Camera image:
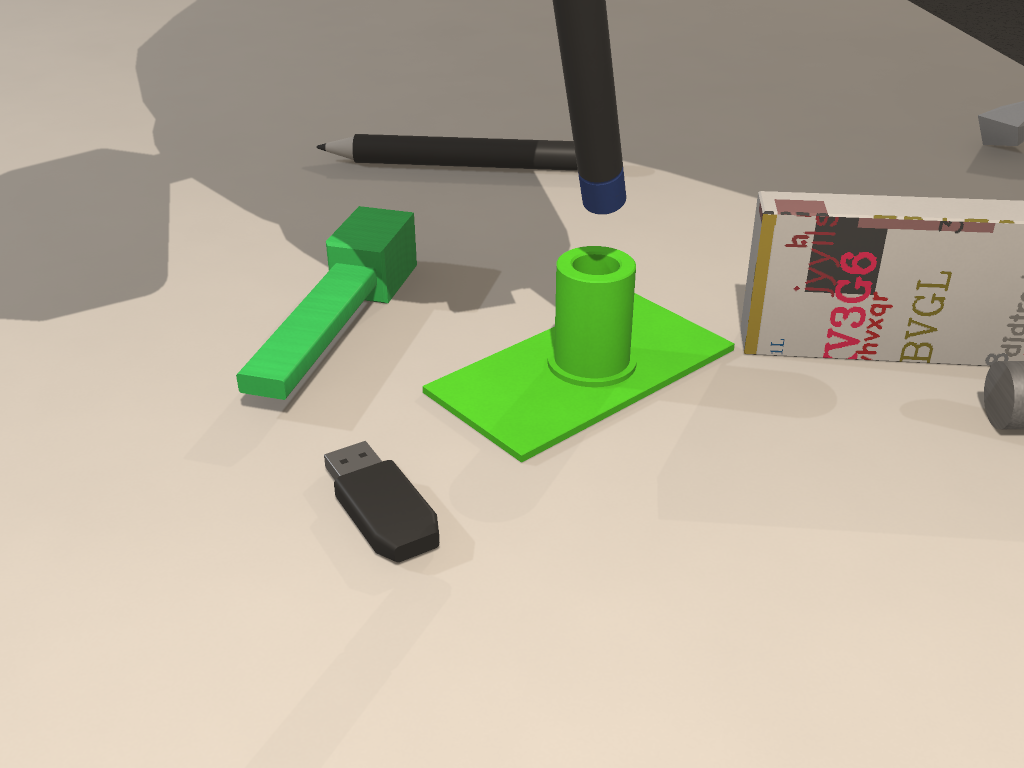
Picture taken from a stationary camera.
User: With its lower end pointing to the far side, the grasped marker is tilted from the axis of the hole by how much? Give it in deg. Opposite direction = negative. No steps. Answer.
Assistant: +19
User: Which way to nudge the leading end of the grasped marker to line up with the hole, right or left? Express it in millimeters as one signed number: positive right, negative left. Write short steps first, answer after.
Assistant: Lower end at (604, 201), hole at (596, 263)
Gap along the axis ≈ 18.6 mm
Pushed straight in, it lands at (601, 262)
Its miss has a component of 5.5 px right
Scale that way ≈ 3.55 px/mm
Offset = 5.5 / 3.55 = 1.5 mm
Answer: -1.5
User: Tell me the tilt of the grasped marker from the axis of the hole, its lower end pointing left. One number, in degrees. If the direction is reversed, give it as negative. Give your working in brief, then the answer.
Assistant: Lower end at (604, 201)
50 mm back along its center line: (584, 46)
If it were straight, that would be at (613, 14)
The difference has a component of 26.7 px left
At about 4.13 px/mm, that's 26.7 / 4.13 = 6.5 mm
Its rear end leans asin(6.5 / 50) = 7° that way, so its lower end points right
Answer: -7
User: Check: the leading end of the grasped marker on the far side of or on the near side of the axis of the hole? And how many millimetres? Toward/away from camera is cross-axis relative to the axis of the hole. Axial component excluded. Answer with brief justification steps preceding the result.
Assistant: Lower end at (604, 201), hole at (596, 263)
Gap along the axis ≈ 18.6 mm
Pushed straight in, it lands at (601, 262)
Its miss has a component of 0.6 px to the far side
Scale that way ≈ 1.62 px/mm
Offset = 0.6 / 1.62 = 0.4 mm
Answer: Far side, 0.4 mm
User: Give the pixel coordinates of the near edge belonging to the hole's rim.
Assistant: (595, 274)
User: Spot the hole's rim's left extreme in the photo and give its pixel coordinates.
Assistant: (572, 262)
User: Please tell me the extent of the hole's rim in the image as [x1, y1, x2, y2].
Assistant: [572, 252, 619, 274]
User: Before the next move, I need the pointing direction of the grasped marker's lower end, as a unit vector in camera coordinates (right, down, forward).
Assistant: [0.16, 0.61, 0.78]
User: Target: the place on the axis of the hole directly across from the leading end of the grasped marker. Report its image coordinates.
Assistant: (598, 202)
